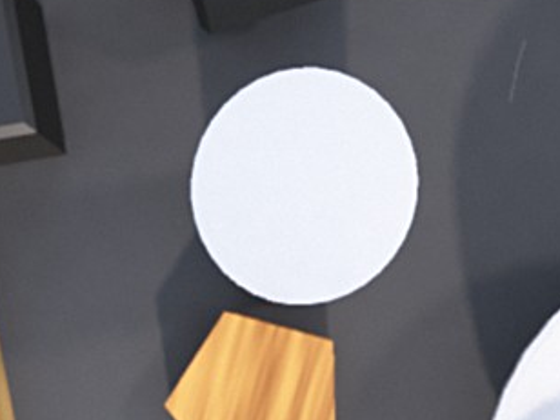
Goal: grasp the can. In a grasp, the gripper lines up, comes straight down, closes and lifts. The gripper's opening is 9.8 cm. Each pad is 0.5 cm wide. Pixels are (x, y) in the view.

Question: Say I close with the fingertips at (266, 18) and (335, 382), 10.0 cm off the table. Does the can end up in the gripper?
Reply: Yes
